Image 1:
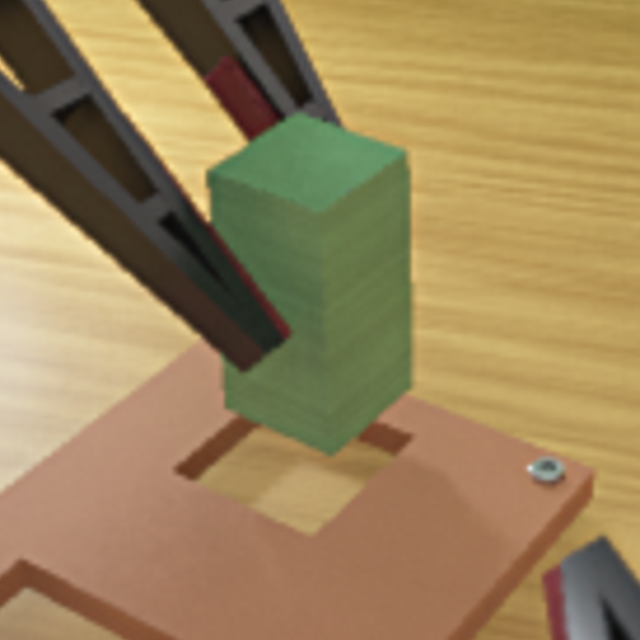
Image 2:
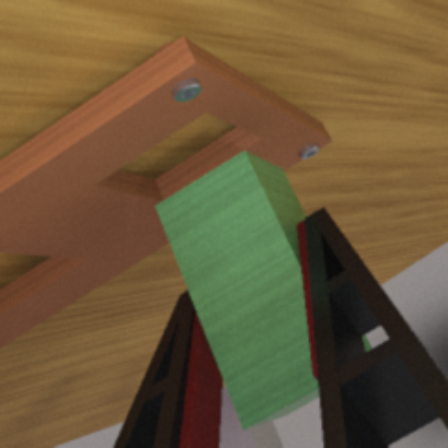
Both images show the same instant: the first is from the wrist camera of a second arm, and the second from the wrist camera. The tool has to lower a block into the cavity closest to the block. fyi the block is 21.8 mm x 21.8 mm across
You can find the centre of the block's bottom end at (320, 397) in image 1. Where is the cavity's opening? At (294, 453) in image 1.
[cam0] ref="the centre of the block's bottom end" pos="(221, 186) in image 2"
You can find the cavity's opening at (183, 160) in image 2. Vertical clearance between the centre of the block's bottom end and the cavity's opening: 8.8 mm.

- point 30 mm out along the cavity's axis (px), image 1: (285, 297)
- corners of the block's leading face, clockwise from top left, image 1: (224, 408), (309, 342), (414, 386), (331, 457)
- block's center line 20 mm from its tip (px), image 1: (314, 292)
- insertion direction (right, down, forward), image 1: [0.02, 0.89, 0.45]
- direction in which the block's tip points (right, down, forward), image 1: [0.02, 0.89, 0.45]
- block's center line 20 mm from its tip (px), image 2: (261, 274)
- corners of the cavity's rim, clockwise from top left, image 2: (94, 185), (206, 112), (262, 138), (164, 201)
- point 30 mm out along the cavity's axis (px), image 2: (239, 292)
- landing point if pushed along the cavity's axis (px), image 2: (205, 150)
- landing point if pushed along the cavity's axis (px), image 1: (322, 441)
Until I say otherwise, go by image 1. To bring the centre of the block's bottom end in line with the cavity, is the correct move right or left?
left
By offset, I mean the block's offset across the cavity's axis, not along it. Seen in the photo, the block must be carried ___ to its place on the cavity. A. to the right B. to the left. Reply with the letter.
B
